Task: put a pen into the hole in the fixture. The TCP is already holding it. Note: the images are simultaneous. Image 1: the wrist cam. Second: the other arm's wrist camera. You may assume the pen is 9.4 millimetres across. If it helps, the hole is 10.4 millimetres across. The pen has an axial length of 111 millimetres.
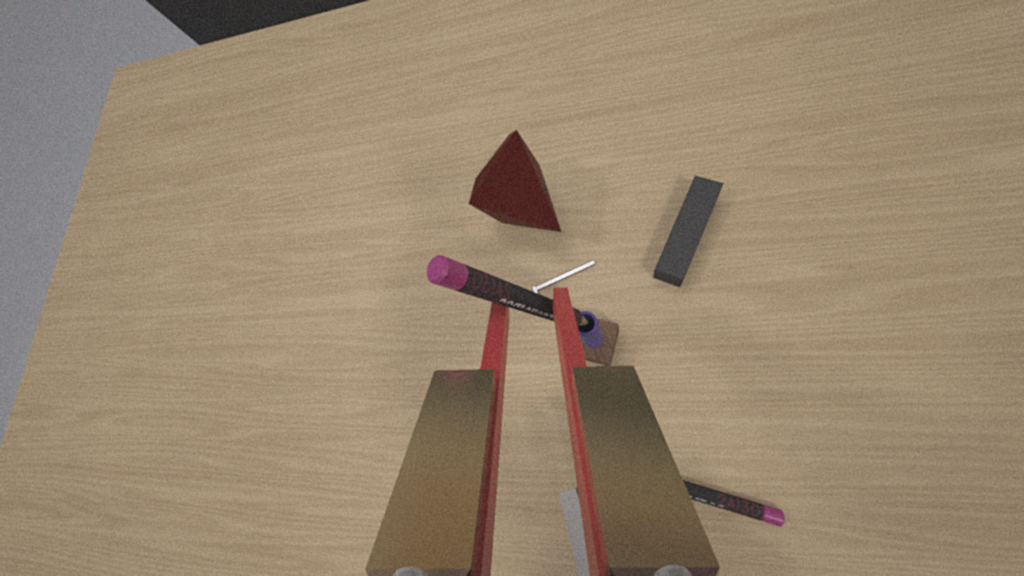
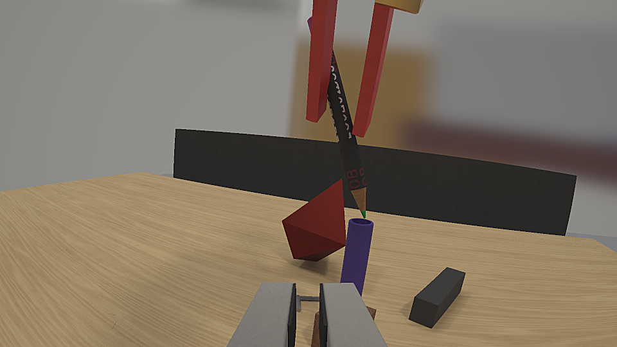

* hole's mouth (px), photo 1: [584, 323]
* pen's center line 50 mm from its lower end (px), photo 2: [343, 123]
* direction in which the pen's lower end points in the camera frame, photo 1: [0.56, 0.22, 0.80]
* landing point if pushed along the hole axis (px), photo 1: [587, 323]
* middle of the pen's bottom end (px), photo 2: [364, 218]
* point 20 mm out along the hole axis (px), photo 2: [366, 183]
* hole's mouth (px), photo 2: [361, 221]
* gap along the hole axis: 2.0 mm
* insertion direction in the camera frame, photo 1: [0.25, 0.26, 0.93]
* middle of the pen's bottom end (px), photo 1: [587, 322]
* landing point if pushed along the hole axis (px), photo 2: [364, 221]
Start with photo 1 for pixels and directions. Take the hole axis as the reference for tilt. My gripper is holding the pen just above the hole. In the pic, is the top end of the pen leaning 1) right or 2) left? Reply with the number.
2
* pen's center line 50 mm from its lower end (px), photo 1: [537, 305]
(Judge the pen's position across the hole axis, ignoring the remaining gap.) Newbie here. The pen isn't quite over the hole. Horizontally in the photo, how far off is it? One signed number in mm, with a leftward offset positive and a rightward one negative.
-1.5 mm
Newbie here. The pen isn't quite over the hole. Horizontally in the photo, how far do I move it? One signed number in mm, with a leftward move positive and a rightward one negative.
+1.5 mm
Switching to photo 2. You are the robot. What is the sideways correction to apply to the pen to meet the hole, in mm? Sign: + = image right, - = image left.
-1.5 mm
